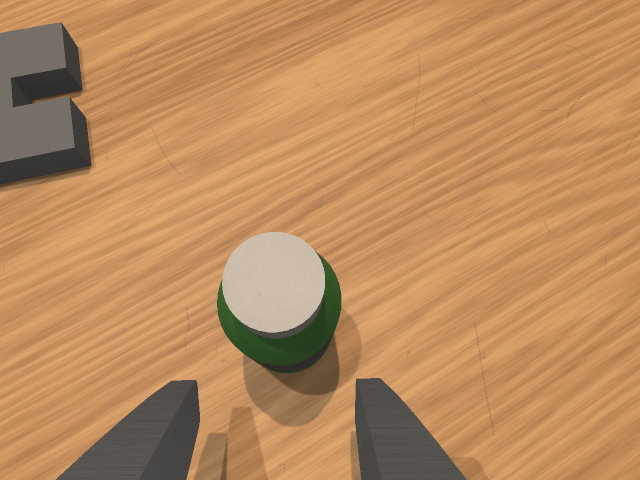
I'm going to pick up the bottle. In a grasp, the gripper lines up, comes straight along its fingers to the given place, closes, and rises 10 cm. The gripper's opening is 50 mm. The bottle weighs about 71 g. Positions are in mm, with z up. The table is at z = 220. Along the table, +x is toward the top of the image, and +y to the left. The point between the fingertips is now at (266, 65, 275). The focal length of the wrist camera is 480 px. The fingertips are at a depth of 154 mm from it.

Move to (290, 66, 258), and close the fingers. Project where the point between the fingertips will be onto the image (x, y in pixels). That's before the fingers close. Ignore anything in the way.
(280, 329)

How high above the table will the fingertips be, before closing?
38 mm

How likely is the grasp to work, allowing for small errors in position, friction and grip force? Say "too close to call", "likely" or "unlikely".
likely

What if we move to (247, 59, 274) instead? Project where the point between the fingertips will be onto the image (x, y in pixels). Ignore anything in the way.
(296, 461)

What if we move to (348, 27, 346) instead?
(431, 32)

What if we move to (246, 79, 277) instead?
(232, 467)
